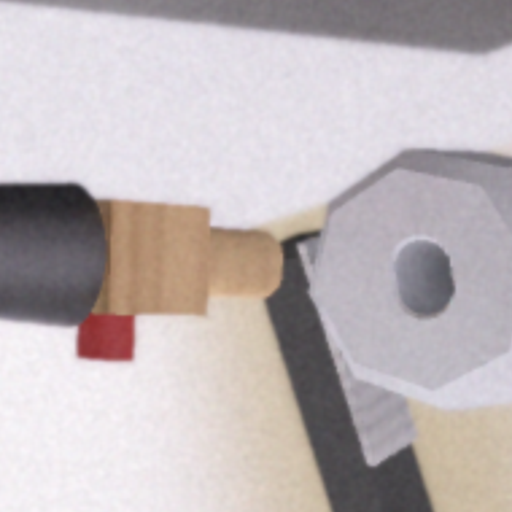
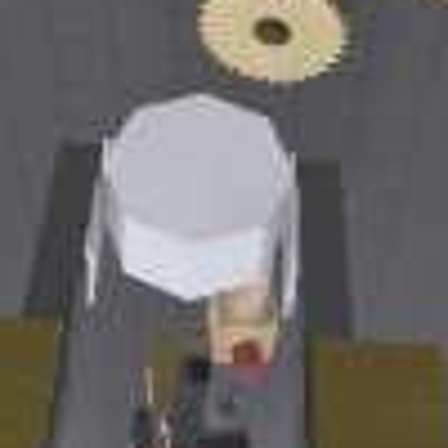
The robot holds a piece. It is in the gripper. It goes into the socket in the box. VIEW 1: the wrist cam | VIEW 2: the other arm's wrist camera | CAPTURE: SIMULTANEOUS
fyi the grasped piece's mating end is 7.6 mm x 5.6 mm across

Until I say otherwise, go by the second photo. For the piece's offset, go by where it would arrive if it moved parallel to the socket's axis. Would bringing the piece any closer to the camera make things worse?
No

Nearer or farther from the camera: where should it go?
nearer

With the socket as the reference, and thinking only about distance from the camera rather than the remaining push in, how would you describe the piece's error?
Further from the camera than the target

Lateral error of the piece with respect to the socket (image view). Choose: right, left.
Right

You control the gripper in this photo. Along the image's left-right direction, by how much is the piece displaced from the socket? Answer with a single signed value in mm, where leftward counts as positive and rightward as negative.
-11 mm

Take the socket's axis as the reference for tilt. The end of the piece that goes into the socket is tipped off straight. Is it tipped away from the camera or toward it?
toward

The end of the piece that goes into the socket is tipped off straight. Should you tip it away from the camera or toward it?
away

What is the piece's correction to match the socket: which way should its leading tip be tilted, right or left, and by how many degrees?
Left, 2 degrees
